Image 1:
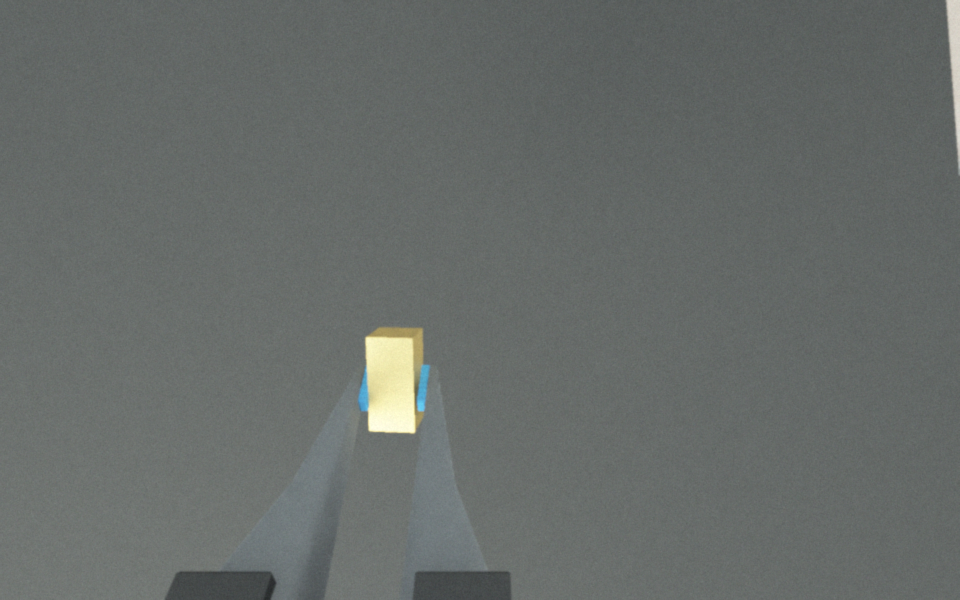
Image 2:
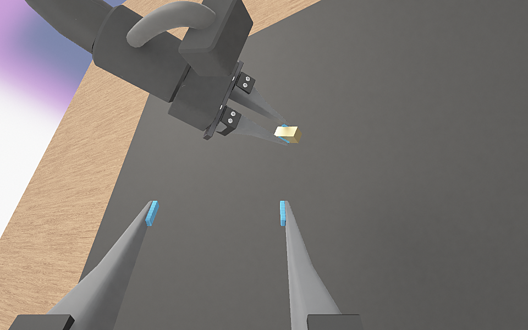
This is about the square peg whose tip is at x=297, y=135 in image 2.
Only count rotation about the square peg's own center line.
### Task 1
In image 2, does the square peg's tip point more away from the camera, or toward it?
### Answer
toward
